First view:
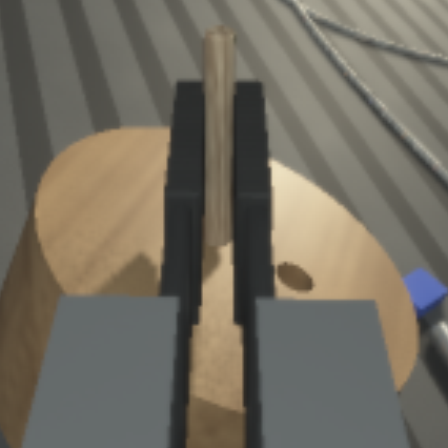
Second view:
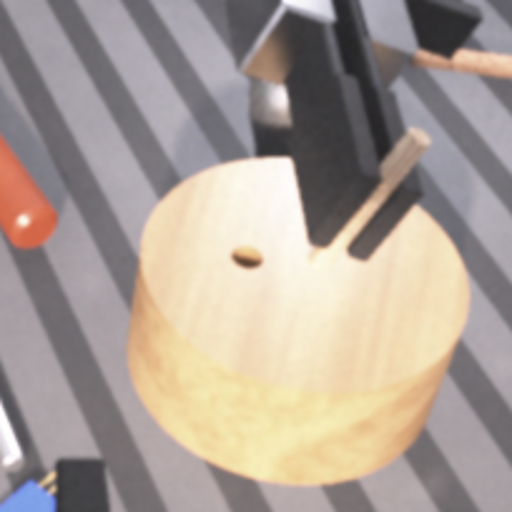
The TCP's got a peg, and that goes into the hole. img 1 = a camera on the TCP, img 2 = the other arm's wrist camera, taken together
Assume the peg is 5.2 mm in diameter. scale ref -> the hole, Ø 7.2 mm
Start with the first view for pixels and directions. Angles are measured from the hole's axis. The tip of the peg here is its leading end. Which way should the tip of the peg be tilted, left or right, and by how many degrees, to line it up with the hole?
Left, 19 degrees
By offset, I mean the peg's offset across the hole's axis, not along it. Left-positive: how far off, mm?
15 mm
